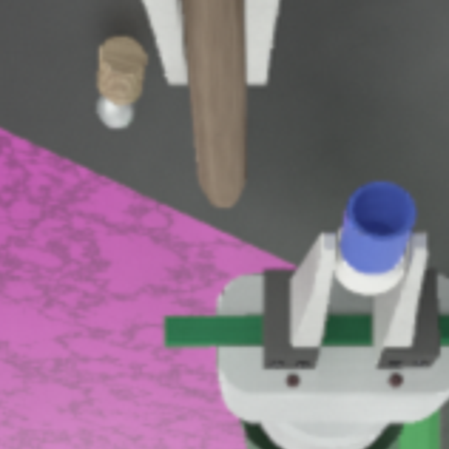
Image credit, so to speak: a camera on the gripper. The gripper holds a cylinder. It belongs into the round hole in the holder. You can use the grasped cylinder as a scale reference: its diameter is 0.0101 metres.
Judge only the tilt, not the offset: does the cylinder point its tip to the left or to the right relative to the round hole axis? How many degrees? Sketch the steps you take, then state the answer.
Tip at [223, 194]
30 mm back along its center line: [218, 89]
If it were straight, that would be at [215, 96]
The difference has a component of 1.9 px to the right
At about 5.58 px/mm, that's 1.9 / 5.58 = 0.3 mm
Its tail end leans asin(0.3 / 30) = 1° that way, so its tip points to the left
Answer: left, 1°
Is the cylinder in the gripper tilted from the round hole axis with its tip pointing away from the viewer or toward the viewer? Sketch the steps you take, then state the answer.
Tip at [223, 194]
30 mm back along its center line: [218, 89]
If it were straight, that would be at [215, 96]
The difference has a component of 7.4 px away from the viewer
At about 4.7 px/mm, that's 7.4 / 4.7 = 1.6 mm
Its tail end leans asin(1.6 / 30) = 3° that way, so its tip points toward the viewer
Answer: toward
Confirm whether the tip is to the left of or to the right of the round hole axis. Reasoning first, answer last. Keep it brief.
Tip at [223, 194], round hole at [381, 210]
Gap along the axis ≈ 11.0 mm
Pushed straight in, it lands at [225, 222]
Its miss has a component of 153.9 px to the left
Scale that way ≈ 4.38 px/mm
Offset = 153.9 / 4.38 = 35.1 mm
Answer: left
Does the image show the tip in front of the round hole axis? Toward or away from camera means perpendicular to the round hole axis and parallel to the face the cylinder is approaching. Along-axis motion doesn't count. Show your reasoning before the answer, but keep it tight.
Tip at [223, 194], round hole at [381, 210]
Gap along the axis ≈ 11.0 mm
Pushed straight in, it lands at [225, 222]
Its miss has a component of 23.9 px toward the viewer
Scale that way ≈ 3.84 px/mm
Offset = 23.9 / 3.84 = 6.2 mm
Answer: yes
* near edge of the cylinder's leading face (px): [221, 207]
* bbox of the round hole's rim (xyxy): [353, 185, 409, 235]
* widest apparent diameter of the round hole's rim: 57 px
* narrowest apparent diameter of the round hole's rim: 49 px
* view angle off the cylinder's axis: 37°
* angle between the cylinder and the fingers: 0°
